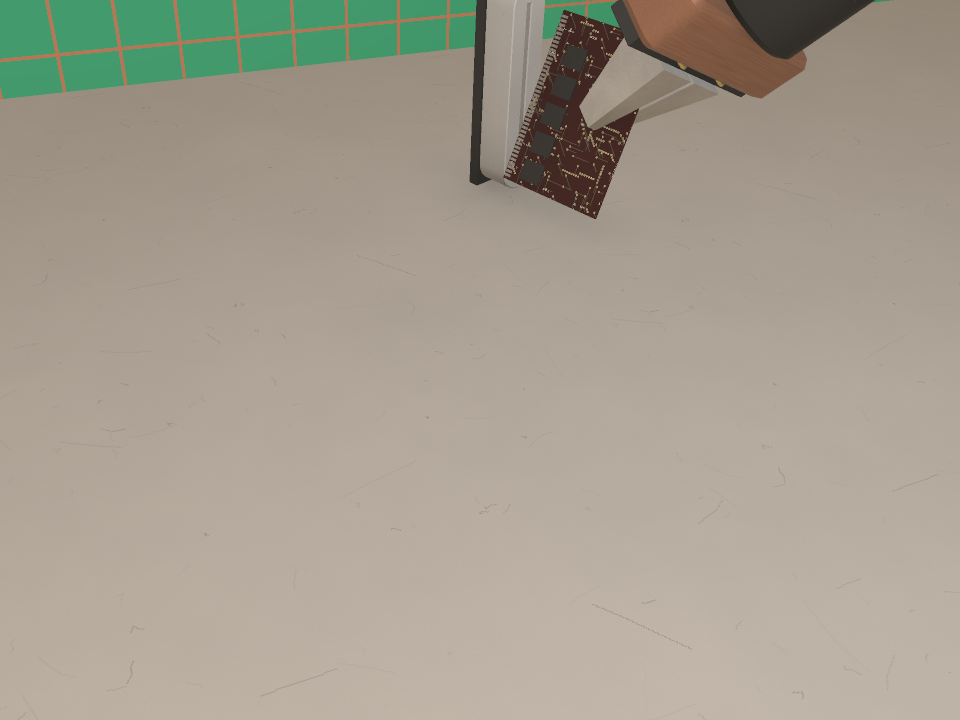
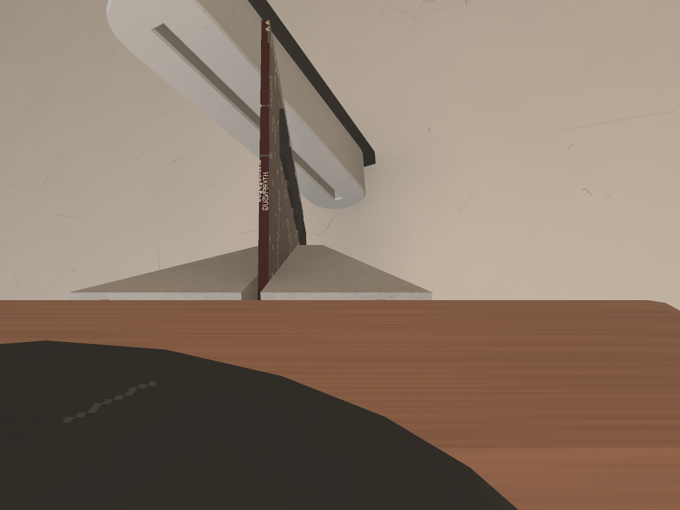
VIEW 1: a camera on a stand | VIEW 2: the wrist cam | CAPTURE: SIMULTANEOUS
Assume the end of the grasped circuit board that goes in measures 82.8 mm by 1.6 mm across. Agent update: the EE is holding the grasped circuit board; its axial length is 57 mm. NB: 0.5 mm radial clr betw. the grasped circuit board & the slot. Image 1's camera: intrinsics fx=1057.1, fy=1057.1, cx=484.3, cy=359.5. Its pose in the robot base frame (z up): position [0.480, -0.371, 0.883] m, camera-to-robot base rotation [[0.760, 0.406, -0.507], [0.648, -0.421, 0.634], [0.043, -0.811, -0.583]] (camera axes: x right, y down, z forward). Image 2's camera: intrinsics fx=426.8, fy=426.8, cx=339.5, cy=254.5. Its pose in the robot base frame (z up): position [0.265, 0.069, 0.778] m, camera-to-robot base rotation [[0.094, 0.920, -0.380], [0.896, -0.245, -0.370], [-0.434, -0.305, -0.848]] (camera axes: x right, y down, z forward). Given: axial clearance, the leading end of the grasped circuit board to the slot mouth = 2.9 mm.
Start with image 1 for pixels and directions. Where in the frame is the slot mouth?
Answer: [523, 92]
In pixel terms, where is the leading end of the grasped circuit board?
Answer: [533, 95]
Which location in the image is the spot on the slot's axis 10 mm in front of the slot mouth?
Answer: [539, 98]
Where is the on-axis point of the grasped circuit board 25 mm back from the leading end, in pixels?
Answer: [573, 111]
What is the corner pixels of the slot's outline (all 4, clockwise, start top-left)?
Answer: [527, 6], [531, 5], [520, 170], [516, 171]
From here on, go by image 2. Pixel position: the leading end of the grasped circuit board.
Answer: [288, 146]
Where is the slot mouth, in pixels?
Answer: [274, 138]
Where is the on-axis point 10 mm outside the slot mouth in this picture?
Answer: [273, 168]
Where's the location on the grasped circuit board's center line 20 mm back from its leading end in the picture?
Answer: [289, 208]
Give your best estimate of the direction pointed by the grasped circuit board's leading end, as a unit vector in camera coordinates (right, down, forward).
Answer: [-0.06, -0.93, 0.36]
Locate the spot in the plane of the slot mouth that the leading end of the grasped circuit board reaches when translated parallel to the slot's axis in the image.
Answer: [288, 137]
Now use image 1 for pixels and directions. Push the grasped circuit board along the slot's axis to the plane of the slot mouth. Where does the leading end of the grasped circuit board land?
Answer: [528, 93]
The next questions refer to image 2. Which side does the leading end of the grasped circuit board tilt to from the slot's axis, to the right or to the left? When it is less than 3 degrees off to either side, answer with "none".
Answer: none
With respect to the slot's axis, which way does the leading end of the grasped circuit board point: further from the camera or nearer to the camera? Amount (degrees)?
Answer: 0 degrees
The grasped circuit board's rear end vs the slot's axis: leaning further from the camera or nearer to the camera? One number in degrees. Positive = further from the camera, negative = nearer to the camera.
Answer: 0
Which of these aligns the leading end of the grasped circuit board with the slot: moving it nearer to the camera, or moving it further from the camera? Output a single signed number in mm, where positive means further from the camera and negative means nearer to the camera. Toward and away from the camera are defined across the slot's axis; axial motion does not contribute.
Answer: 0.7
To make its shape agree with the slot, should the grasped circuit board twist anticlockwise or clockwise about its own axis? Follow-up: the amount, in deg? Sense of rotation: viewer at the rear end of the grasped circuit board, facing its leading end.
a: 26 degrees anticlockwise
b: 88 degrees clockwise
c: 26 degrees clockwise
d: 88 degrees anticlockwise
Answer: a
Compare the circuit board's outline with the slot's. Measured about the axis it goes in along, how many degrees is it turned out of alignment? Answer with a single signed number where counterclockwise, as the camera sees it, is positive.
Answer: -26 degrees
